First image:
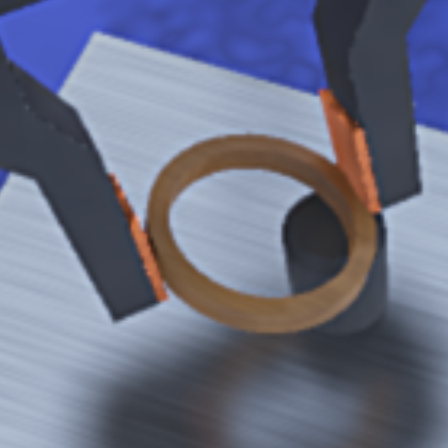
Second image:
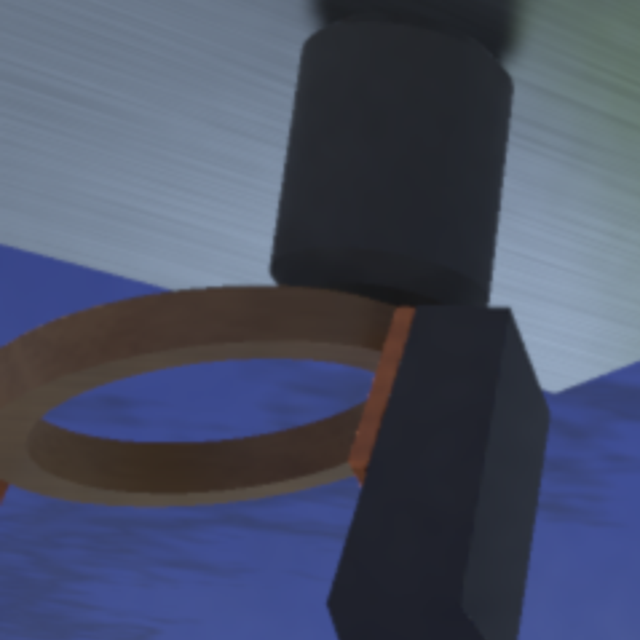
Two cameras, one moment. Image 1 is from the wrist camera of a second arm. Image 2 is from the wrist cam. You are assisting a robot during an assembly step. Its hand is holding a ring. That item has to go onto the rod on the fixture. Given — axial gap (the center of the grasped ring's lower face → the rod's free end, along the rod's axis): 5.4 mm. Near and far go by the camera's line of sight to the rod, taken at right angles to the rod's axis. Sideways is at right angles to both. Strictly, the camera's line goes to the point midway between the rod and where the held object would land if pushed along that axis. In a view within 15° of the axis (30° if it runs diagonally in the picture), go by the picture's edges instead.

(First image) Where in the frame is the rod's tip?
(333, 224)

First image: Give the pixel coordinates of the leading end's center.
(259, 240)

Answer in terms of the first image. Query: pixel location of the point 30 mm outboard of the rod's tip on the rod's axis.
(320, 101)

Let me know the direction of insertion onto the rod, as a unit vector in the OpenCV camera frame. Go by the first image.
[0.00, 0.46, 0.89]

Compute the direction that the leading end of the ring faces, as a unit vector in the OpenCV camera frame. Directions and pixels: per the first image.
[-0.25, 0.55, 0.80]

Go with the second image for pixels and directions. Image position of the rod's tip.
(378, 311)

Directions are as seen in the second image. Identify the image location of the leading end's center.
(219, 376)

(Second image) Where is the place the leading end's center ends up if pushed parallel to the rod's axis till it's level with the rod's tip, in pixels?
(229, 311)

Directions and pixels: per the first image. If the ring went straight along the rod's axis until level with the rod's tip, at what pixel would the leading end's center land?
(262, 259)

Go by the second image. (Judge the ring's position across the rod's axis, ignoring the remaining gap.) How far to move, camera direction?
6 mm toward the camera.

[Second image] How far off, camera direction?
6 mm too far from the camera.

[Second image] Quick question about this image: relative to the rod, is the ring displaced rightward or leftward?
It's displaced leftward.

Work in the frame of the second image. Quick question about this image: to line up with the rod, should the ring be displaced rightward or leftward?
It should be displaced rightward.

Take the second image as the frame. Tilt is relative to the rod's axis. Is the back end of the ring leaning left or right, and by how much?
Right, 15°

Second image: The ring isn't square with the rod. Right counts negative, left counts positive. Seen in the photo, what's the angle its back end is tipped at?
-15°

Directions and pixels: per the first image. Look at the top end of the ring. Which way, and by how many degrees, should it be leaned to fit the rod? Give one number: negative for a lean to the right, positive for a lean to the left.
+16°

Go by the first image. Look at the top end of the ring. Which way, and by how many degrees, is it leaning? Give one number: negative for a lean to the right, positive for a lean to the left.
-16°
